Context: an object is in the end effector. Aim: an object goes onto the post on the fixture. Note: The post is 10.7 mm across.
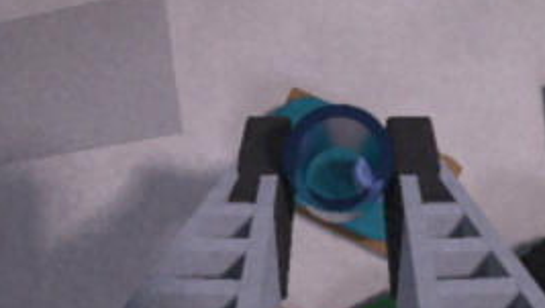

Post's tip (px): (375, 170)
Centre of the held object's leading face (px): (338, 179)
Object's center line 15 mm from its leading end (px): (338, 167)
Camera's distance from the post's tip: 14.8 cm
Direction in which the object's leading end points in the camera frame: [0.00, 0.23, 0.97]
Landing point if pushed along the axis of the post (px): (351, 198)
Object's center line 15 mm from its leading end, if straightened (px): (331, 166)
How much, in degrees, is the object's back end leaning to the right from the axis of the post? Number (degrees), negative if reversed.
+4.5
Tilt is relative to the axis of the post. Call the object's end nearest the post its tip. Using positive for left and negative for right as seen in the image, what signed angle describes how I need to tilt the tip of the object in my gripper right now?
-4.5°
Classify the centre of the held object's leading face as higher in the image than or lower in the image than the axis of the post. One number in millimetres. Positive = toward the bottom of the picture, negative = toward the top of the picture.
+6.3
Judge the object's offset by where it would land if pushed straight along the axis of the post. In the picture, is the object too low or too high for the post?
It's too low in the picture.
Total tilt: 4.5°
